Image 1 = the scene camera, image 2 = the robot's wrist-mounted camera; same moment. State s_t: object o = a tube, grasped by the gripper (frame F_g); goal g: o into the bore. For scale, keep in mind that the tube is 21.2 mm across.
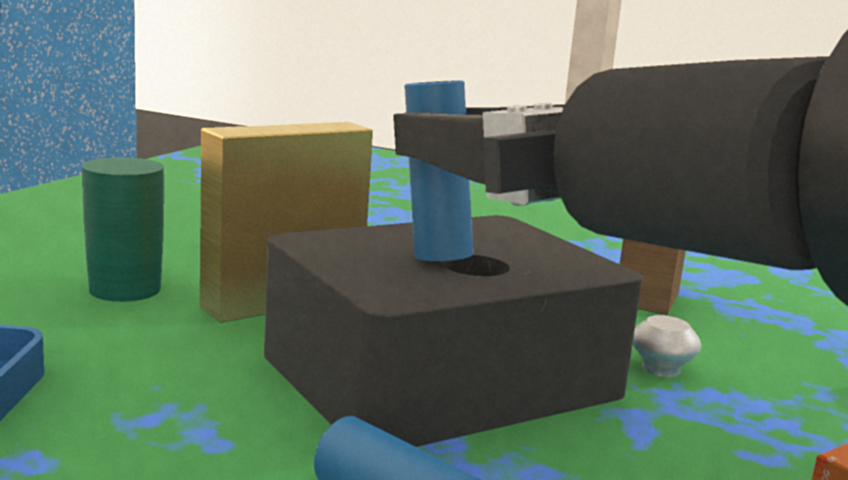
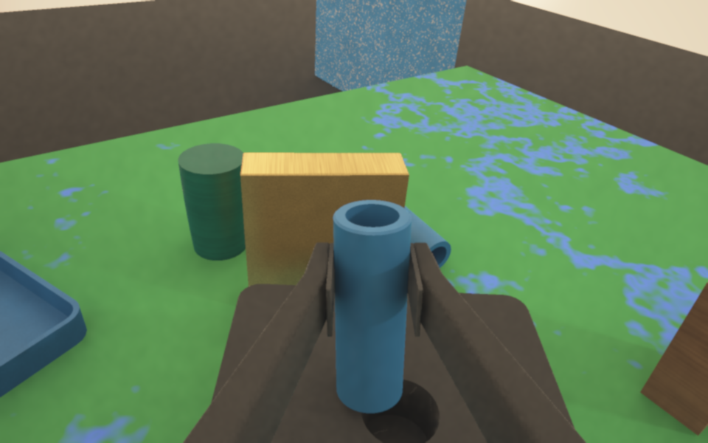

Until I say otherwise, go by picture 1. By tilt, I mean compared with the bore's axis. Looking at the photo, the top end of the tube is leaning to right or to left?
left

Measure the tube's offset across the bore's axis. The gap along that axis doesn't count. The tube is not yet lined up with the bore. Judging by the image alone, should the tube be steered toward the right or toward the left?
Toward the right

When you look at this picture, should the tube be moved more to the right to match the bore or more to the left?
right

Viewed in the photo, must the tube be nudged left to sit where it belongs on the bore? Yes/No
No

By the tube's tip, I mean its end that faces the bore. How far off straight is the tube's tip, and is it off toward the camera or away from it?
5°, toward the camera

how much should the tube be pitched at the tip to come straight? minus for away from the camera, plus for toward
-5°

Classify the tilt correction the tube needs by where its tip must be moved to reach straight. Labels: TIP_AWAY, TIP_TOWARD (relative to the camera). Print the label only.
TIP_AWAY
